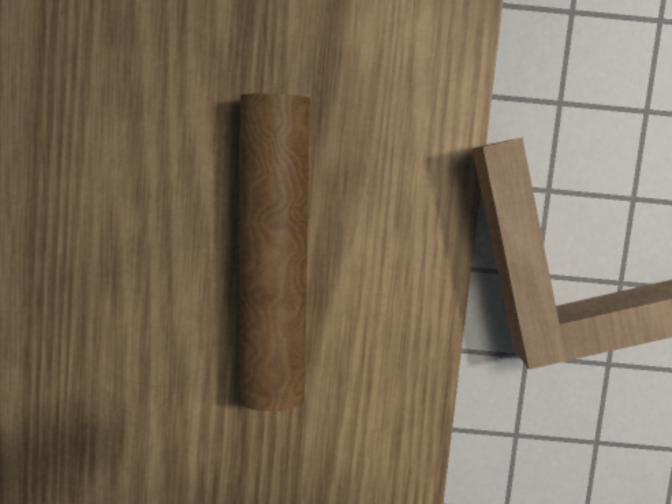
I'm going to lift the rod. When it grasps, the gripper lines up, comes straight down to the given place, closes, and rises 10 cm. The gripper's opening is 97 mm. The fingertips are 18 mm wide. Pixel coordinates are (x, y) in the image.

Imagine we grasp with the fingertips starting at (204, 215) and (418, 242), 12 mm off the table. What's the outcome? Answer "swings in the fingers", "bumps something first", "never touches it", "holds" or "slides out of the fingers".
holds
